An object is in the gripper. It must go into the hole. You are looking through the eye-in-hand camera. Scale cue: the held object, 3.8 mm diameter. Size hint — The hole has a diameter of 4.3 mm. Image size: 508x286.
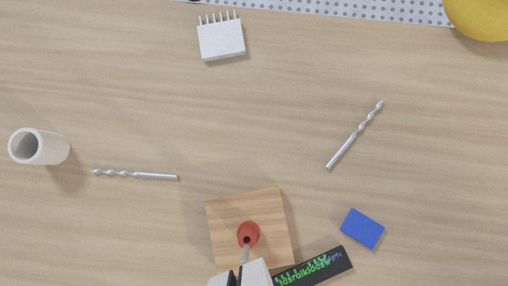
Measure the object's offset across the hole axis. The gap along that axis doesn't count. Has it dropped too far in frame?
Yes
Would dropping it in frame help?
No
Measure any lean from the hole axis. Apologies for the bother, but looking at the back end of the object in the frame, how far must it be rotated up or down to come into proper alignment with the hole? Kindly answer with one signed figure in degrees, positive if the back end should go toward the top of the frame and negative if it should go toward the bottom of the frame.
+2°
